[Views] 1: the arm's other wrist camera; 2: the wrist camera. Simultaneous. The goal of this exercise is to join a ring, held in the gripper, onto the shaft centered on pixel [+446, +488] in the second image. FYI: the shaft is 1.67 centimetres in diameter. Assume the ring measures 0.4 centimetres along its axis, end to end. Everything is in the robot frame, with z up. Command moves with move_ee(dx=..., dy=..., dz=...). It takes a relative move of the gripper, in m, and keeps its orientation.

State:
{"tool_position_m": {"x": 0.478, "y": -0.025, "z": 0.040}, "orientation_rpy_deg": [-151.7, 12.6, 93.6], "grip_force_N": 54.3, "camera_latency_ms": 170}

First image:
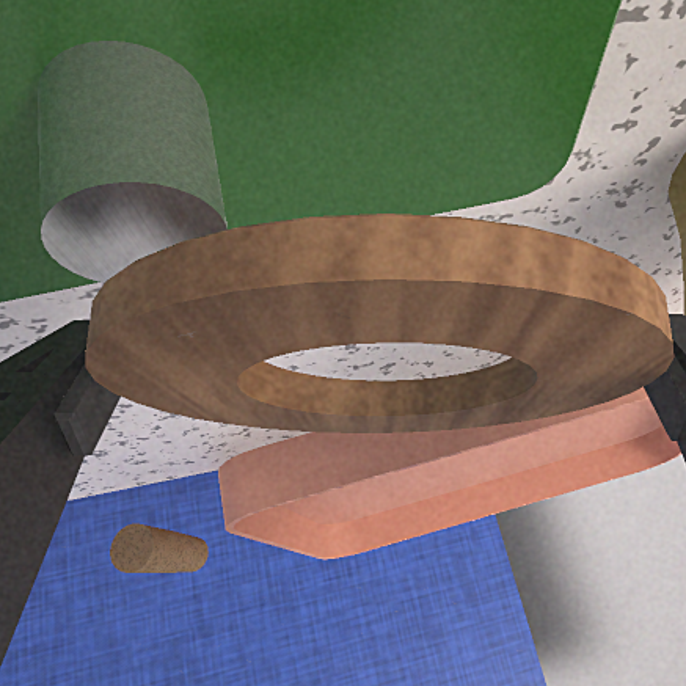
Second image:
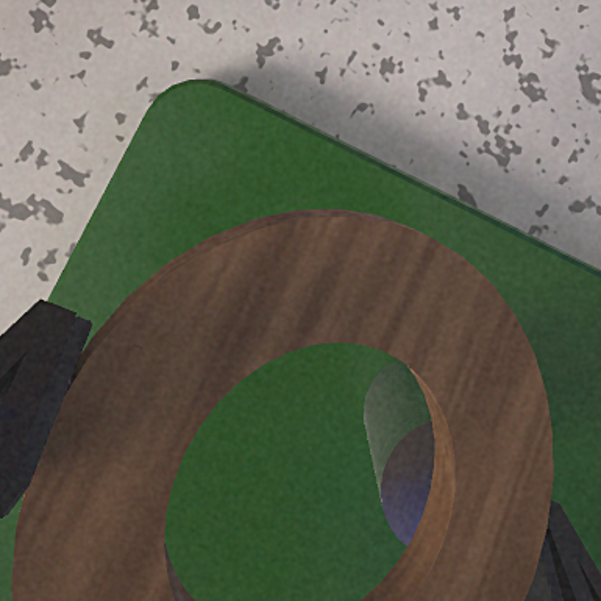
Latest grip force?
54.3 N
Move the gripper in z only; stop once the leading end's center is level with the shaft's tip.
move_ee(dx=0.000, dy=0.000, dz=-0.016)
